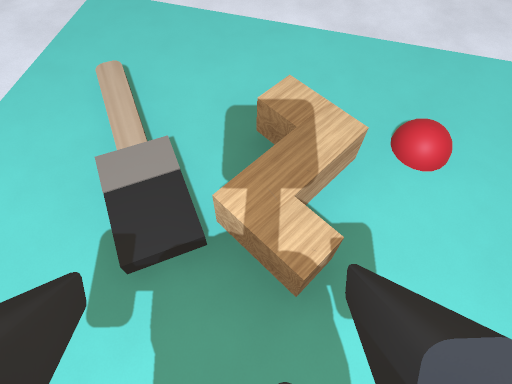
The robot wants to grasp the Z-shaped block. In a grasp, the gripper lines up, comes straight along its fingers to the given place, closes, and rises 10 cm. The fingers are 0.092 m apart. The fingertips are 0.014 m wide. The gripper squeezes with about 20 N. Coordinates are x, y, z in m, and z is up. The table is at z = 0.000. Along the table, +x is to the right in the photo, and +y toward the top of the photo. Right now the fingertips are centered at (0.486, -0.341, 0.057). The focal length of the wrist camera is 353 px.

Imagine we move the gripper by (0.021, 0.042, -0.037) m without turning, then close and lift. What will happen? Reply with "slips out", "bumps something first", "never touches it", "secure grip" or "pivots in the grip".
secure grip

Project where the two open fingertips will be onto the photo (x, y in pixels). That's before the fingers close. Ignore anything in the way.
(177, 226) and (359, 221)

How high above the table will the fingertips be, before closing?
0.020 m
